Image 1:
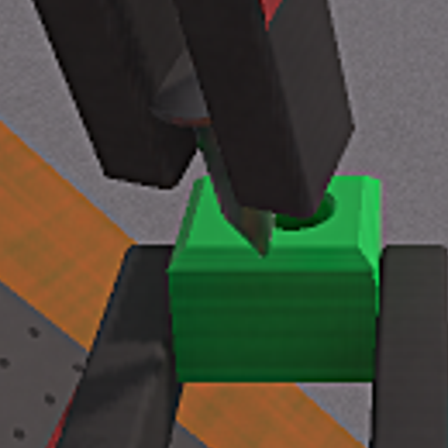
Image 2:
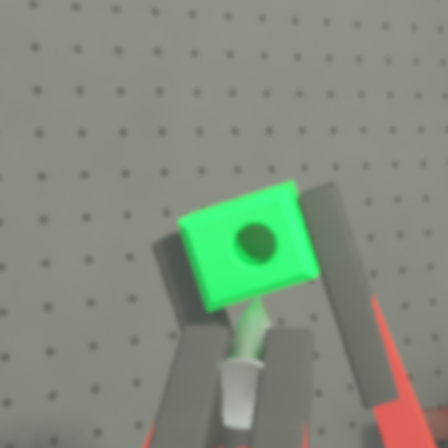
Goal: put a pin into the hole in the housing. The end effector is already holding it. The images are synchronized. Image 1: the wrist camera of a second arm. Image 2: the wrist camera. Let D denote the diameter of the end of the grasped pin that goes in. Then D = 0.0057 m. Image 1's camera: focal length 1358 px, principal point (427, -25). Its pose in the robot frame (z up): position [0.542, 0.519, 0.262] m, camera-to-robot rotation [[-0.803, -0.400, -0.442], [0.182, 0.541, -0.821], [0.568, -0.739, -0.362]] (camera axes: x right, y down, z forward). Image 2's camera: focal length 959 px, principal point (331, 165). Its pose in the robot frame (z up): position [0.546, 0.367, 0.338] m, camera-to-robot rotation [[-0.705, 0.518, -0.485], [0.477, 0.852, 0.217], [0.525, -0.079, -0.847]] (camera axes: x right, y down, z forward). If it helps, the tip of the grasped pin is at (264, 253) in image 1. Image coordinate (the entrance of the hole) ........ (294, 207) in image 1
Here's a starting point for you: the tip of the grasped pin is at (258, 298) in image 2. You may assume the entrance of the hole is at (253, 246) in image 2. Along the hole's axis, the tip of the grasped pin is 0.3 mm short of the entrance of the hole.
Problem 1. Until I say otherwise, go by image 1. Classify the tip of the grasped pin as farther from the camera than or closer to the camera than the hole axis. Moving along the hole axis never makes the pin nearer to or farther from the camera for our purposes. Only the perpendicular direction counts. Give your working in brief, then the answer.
Tip at (264, 253), hole at (294, 207)
Gap along the axis ≈ 0.3 mm
Pushed straight in, it lands at (264, 256)
Its miss has a component of 47.0 px closer to the camera
Scale that way ≈ 5.28 px/mm
Offset = 47.0 / 5.28 = 8.9 mm
=> Closer

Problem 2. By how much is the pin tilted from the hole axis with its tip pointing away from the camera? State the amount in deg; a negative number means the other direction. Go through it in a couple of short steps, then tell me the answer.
If it were straight, the pin would be seen about 56° from end-on
It's seen about 38° from end-on
Its back end leans 56 - 38 = 18° closer to the camera, so its tip points farther from the camera
=> +18

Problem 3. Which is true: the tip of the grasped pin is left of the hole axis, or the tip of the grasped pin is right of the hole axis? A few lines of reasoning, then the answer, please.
Tip at (264, 253), hole at (294, 207)
Gap along the axis ≈ 0.3 mm
Pushed straight in, it lands at (264, 256)
Its miss has a component of 32.2 px left
Scale that way ≈ 9.62 px/mm
Offset = 32.2 / 9.62 = 3.3 mm
=> Left

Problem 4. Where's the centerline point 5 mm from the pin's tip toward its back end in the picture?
(255, 223)

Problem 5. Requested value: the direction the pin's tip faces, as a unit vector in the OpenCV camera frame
[0.10, 0.73, 0.67]

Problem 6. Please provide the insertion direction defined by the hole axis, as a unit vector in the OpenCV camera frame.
[0.00, 0.92, 0.38]

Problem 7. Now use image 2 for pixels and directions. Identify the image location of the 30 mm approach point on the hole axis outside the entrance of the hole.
(230, 274)

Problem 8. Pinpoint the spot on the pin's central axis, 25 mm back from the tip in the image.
(243, 383)

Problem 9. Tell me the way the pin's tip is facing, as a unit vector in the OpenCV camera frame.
[0.03, -0.41, 0.91]

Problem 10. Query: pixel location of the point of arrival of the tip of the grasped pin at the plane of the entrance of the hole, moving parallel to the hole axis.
(258, 298)
